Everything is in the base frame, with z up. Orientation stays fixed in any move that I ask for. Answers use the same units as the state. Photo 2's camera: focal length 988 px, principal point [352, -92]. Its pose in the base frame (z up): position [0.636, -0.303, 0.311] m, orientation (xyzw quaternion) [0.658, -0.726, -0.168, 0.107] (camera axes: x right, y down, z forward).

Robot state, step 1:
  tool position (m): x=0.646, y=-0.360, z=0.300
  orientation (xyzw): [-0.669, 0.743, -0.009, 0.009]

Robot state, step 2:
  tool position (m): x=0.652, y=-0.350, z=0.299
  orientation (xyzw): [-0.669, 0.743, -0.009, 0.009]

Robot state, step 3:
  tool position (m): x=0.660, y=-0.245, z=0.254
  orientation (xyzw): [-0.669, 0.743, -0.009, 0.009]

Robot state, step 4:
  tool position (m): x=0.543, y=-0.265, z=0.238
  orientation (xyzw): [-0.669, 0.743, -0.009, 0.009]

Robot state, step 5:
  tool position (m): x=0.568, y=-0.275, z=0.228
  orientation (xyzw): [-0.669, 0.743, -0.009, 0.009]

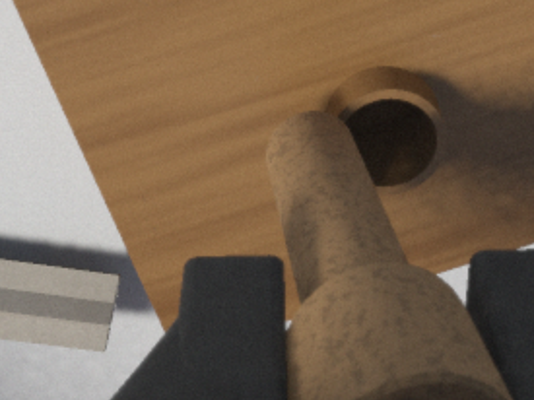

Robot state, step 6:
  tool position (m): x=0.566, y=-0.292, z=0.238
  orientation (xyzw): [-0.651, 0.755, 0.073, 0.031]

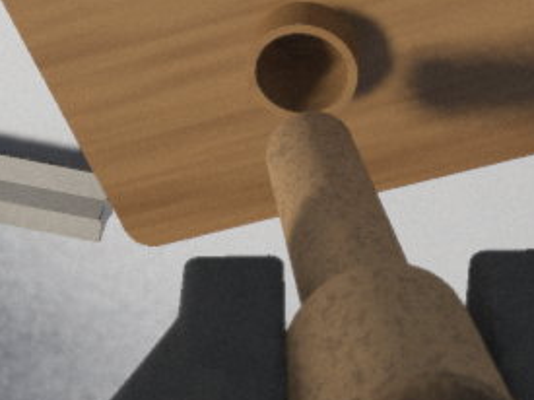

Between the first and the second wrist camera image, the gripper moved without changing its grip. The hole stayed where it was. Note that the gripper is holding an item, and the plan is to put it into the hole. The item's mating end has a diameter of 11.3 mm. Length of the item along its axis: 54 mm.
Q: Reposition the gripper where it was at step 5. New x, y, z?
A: x=0.568, y=-0.275, z=0.228
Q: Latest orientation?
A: [-0.651, 0.755, 0.073, 0.031]
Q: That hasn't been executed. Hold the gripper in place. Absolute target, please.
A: x=0.566, y=-0.292, z=0.238
